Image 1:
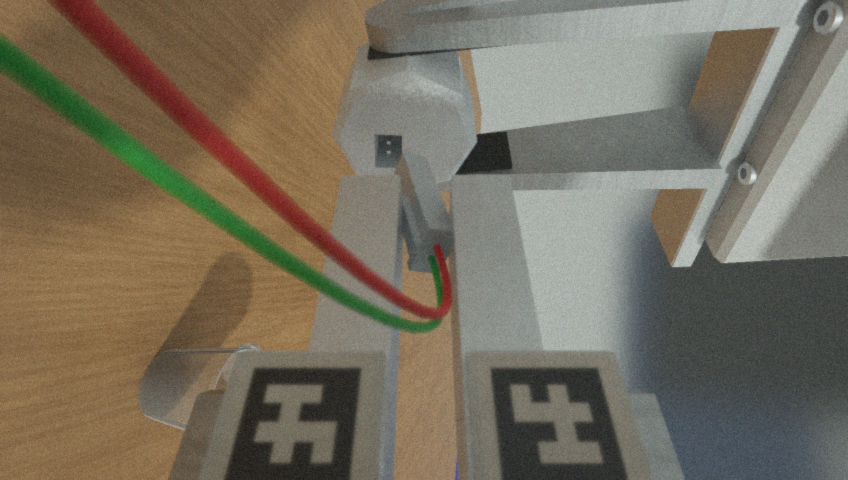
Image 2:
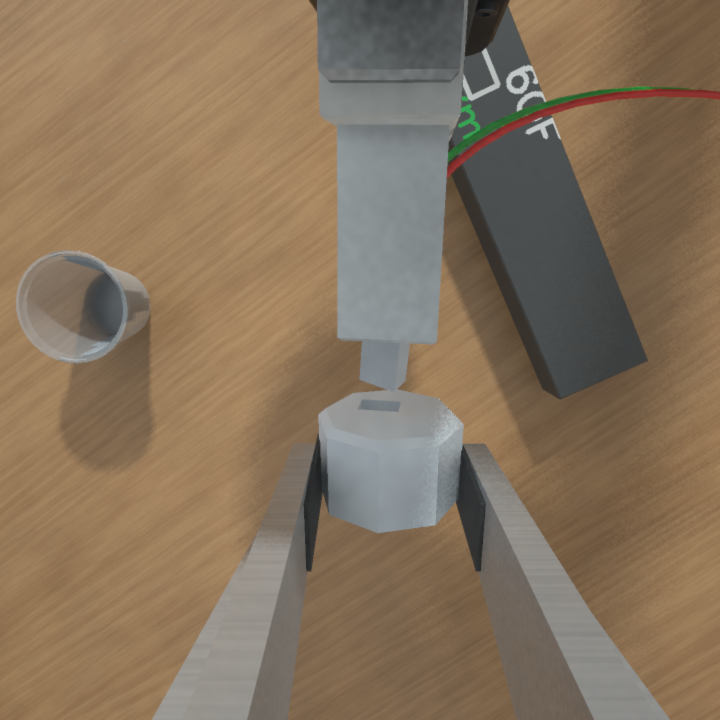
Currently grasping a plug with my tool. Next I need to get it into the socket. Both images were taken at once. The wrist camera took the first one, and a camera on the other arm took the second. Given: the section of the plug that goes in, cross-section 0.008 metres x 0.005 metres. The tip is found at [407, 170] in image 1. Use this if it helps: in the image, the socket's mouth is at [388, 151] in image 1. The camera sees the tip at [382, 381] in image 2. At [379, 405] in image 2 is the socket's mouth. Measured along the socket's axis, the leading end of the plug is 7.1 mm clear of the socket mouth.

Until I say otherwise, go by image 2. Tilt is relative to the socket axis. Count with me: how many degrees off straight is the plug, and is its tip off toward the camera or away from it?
13 degrees, away from the camera.
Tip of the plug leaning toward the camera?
No
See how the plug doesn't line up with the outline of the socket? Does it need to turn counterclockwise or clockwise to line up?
counterclockwise
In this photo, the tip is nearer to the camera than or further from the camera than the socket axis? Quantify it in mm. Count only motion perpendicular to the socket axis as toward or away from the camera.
4.3 mm nearer
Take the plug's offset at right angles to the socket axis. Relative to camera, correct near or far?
Far
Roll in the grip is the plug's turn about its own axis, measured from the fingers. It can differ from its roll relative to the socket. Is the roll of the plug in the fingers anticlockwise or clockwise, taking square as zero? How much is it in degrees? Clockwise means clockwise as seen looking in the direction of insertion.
21 degrees clockwise
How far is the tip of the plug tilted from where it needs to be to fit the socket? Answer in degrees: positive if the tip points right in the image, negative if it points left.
-4°
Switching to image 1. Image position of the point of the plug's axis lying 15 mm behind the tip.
[422, 217]
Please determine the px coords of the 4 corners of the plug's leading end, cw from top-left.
[402, 150], [425, 156], [412, 188], [389, 184]
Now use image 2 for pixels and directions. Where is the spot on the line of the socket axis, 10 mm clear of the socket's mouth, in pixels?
[379, 361]
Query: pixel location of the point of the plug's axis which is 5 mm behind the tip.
[384, 360]
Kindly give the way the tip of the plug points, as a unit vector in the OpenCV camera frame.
[-0.06, 0.85, 0.52]
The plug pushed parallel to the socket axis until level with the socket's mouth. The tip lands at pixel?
[382, 413]
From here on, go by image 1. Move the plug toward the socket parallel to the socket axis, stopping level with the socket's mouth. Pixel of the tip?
[408, 148]
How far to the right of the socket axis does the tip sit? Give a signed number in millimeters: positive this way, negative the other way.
4.2
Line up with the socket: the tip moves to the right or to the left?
Left
